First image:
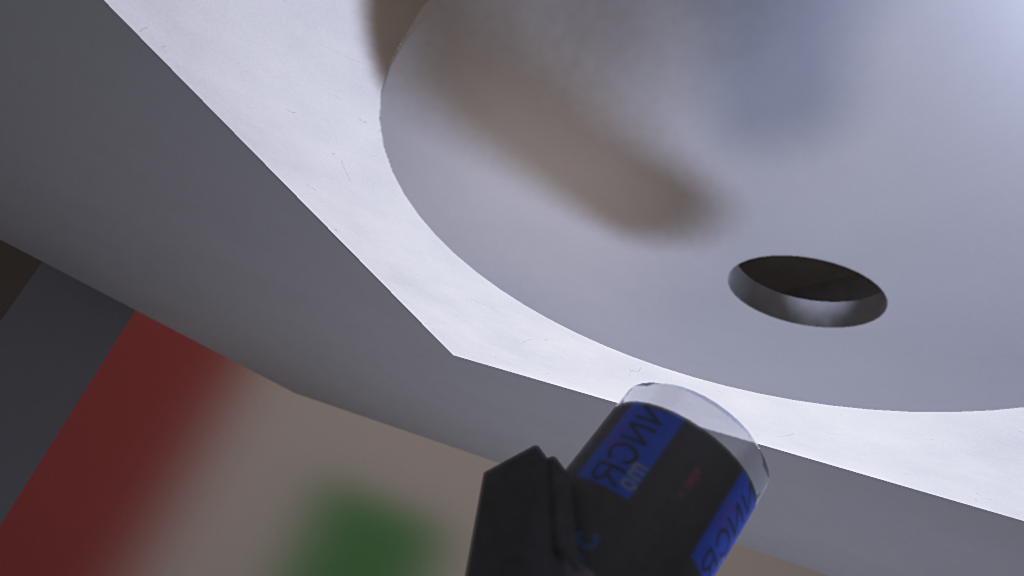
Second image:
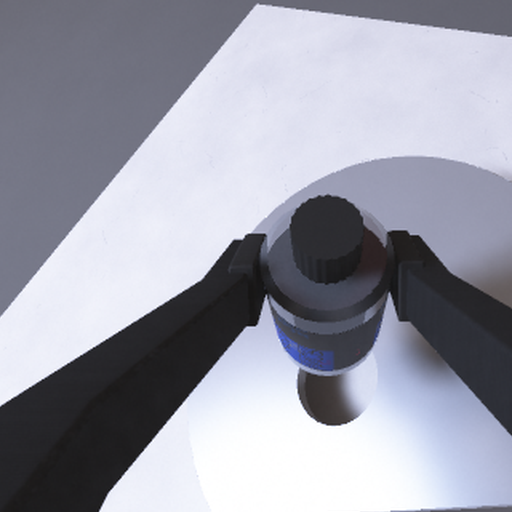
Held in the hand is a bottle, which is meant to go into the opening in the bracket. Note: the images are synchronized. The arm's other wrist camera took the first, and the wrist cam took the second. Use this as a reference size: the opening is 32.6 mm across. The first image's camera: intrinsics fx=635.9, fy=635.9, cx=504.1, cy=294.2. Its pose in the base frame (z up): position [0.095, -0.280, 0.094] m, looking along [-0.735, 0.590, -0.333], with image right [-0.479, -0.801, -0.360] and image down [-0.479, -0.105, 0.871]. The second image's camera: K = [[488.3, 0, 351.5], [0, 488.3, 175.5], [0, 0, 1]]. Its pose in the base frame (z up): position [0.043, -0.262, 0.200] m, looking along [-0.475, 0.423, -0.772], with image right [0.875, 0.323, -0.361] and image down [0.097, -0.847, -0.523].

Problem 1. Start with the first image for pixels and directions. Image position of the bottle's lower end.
(696, 433)
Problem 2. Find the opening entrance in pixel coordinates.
(803, 293)
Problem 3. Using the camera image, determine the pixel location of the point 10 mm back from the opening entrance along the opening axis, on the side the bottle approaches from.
(793, 334)
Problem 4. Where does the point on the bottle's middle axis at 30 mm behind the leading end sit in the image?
(613, 554)
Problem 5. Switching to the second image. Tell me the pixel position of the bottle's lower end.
(328, 324)
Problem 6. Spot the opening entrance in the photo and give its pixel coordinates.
(336, 377)
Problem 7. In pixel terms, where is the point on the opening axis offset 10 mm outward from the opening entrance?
(325, 371)
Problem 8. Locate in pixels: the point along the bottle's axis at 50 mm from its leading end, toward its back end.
(327, 250)
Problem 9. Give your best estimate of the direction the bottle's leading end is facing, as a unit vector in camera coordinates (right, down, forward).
[-0.03, 0.58, 0.81]
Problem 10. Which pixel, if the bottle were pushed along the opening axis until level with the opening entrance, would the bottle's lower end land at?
(370, 355)
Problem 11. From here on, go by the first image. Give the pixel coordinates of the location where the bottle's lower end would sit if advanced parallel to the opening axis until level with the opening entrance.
(742, 265)
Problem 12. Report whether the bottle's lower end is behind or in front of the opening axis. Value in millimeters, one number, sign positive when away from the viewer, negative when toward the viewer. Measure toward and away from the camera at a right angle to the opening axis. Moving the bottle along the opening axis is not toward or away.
-7.2
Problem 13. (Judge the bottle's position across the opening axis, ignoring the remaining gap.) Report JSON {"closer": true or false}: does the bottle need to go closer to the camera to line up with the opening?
{"closer": false}
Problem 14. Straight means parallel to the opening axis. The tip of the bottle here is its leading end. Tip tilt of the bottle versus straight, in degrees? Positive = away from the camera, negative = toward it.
+18°
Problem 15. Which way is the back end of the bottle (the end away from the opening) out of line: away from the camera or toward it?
Toward it
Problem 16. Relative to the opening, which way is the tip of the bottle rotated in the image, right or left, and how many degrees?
Right, 15 degrees
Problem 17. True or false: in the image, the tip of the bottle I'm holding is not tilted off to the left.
True
